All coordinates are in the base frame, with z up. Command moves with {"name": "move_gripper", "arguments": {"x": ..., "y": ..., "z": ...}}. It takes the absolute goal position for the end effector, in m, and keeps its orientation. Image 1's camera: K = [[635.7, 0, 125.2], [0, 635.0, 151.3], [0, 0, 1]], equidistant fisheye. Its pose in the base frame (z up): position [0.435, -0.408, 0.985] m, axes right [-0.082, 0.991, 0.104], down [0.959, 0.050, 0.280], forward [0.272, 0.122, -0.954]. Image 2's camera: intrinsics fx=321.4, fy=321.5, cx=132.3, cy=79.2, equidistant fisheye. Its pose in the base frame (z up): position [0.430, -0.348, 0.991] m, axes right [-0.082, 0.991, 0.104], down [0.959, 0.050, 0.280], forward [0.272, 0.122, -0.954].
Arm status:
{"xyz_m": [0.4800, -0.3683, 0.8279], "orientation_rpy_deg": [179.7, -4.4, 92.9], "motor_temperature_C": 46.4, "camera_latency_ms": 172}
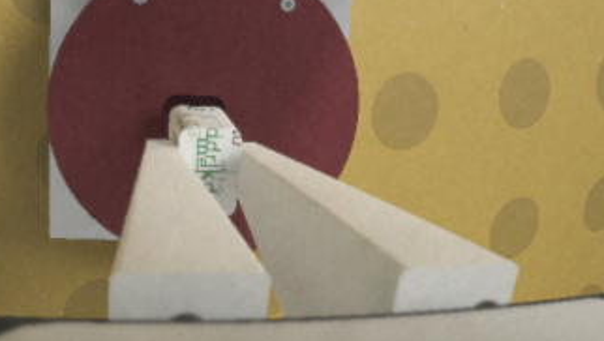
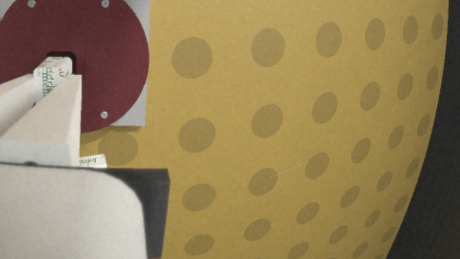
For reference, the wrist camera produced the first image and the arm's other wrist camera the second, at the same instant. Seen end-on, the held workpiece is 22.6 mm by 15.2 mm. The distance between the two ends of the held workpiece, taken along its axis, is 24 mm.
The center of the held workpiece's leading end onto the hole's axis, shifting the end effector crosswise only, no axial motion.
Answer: {"name": "move_gripper", "arguments": {"x": 0.4796, "y": -0.3683, "z": 0.8279}}
